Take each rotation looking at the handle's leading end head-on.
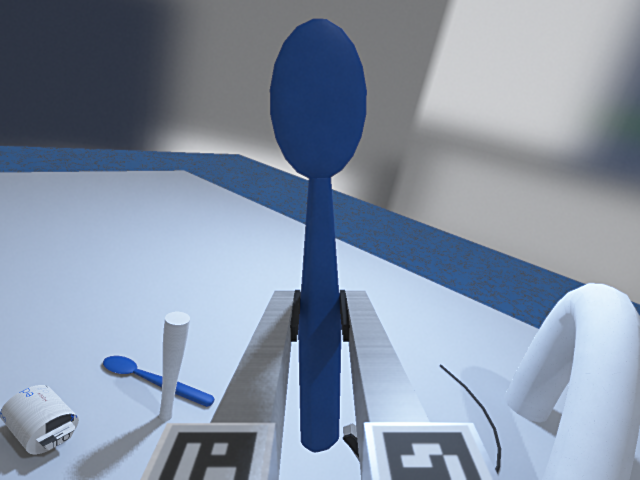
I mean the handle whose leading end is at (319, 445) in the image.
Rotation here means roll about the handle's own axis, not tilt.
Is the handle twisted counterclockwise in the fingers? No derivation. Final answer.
no
